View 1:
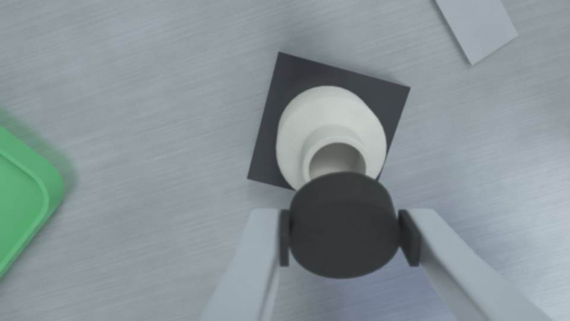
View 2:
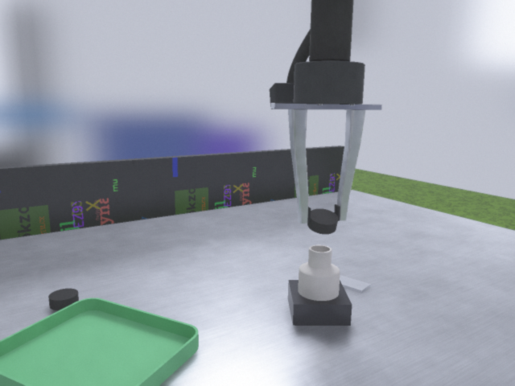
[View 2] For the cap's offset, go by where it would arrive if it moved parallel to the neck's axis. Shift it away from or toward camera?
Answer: Away

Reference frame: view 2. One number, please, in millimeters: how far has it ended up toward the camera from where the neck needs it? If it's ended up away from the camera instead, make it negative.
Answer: +4.4 mm

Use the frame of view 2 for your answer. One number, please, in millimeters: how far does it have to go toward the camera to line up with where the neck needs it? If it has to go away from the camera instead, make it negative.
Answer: -4.4 mm

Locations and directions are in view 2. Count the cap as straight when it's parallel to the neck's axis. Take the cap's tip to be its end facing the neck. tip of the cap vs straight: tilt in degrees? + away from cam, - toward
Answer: +16°

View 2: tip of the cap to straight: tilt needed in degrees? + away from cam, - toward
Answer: -16°

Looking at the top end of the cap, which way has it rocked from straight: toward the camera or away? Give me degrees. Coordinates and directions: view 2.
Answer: Toward the camera, 16°

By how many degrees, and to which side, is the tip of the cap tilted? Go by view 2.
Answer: 7° to the left

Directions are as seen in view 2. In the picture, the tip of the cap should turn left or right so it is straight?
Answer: right
